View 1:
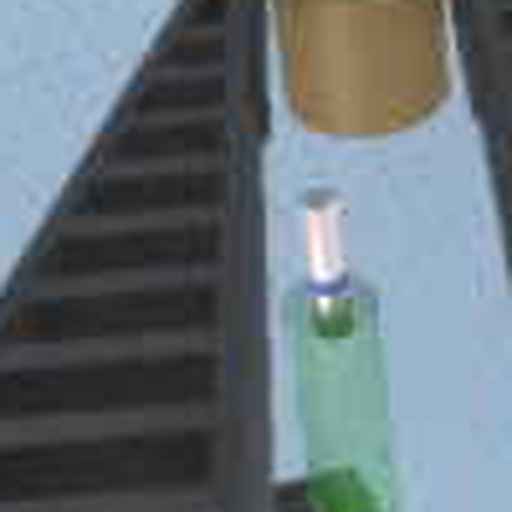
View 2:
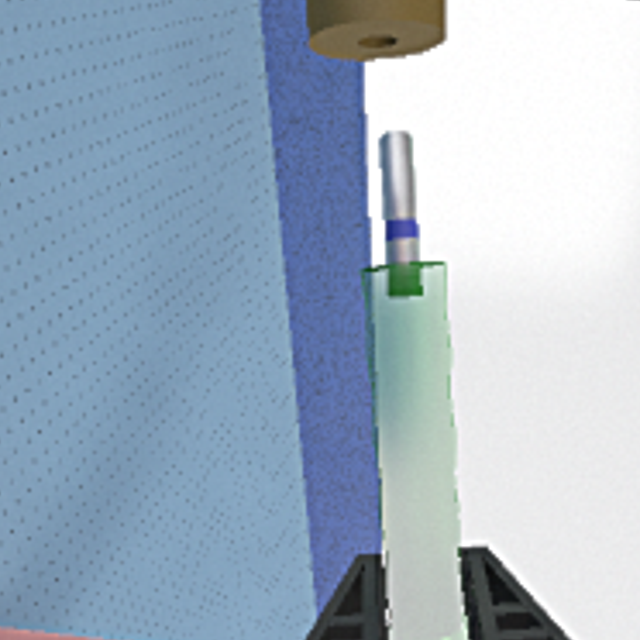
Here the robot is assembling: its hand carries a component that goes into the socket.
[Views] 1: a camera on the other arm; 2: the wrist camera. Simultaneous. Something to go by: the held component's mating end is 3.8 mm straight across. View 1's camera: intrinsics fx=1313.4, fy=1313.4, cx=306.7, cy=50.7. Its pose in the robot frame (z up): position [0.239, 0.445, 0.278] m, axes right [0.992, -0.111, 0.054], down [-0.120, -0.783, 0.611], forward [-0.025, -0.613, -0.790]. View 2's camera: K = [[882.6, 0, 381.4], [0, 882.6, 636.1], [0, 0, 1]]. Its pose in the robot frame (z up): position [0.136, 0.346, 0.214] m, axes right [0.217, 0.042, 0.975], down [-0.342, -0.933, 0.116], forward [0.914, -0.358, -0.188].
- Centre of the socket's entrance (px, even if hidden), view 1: (366, 88)
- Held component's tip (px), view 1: (317, 198)
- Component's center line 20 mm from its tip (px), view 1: (337, 360)
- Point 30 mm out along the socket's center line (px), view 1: (393, 332)
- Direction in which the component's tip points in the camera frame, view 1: [-0.10, -0.85, -0.51]
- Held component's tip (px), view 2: (395, 133)
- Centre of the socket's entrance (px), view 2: (377, 42)
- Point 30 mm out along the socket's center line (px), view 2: (389, 343)
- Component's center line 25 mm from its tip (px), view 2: (411, 386)
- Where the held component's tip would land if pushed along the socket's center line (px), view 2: (391, 23)
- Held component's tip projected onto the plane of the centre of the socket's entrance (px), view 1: (304, 113)
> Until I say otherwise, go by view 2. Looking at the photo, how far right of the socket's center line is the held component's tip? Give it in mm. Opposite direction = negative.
1.5
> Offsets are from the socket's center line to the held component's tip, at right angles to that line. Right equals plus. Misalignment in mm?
1.5 mm
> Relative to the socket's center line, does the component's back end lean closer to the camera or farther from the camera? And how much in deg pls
1° closer
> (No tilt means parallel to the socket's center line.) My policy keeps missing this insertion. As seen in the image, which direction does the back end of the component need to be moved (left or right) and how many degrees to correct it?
Left, 2 degrees
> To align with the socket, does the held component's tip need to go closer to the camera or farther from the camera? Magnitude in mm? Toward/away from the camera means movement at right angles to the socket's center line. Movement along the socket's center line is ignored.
6.0 mm farther
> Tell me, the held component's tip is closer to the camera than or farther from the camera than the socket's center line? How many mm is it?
6.0 mm closer
